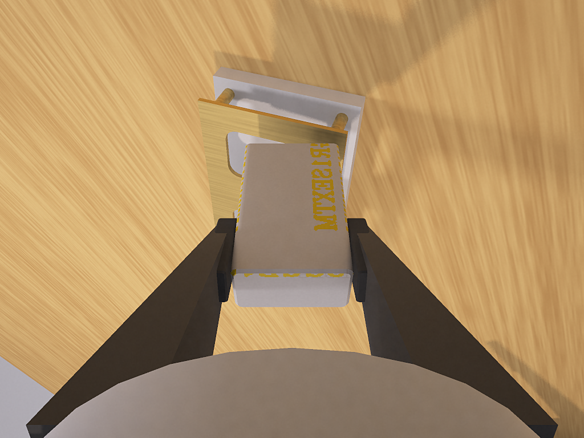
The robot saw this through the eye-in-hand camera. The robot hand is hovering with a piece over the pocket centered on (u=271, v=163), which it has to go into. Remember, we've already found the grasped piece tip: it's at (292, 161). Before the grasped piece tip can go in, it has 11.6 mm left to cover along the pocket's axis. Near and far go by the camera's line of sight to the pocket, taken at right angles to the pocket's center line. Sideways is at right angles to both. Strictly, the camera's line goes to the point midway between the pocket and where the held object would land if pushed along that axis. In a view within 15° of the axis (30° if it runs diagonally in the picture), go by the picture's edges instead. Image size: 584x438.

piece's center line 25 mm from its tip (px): (292, 209)
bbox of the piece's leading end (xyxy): [247, 143, 336, 178]
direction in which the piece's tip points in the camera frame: [0.00, -0.72, 0.70]
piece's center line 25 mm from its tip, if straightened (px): (268, 207)
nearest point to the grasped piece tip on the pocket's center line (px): (260, 181)
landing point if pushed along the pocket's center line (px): (301, 143)
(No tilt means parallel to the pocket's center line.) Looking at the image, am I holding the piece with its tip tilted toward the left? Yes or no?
Yes
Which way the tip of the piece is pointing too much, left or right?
It points too much to the left.
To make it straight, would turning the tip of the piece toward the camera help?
Yes
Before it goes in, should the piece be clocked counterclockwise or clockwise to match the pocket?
clockwise
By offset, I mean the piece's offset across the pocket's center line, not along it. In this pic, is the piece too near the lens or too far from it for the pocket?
Too near
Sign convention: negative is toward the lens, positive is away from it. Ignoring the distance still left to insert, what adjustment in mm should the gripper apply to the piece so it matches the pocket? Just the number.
18
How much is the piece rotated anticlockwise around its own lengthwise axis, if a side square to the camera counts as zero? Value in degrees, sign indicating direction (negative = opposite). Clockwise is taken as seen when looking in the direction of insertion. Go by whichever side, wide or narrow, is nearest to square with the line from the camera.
0
